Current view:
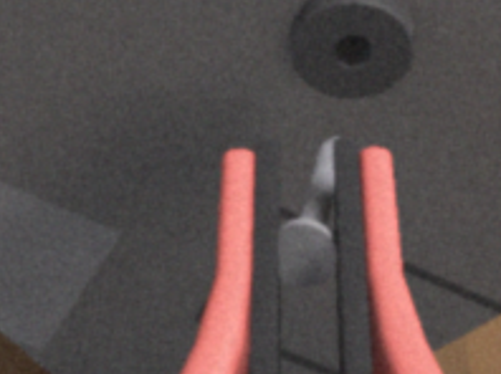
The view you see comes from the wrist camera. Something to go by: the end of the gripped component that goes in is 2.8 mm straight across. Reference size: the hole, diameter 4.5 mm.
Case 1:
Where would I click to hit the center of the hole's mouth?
(352, 51)
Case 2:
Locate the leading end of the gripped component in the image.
(336, 138)
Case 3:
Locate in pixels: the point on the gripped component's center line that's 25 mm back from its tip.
(308, 237)
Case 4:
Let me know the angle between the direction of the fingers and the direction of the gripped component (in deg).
19°
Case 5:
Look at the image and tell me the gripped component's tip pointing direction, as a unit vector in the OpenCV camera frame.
[0.15, -0.16, 0.98]
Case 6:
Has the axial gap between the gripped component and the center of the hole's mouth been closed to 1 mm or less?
no
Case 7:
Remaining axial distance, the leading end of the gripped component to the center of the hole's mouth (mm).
14.3 mm
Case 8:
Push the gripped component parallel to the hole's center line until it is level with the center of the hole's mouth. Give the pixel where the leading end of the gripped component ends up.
(332, 60)
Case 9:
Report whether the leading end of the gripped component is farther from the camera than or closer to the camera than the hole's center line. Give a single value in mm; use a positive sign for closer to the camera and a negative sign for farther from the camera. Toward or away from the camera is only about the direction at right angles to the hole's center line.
-1.1
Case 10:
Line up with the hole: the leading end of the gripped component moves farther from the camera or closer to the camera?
closer
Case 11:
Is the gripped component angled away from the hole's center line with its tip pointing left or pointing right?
right
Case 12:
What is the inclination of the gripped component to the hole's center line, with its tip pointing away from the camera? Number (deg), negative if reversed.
18
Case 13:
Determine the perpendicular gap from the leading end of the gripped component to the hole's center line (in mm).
2.7 mm
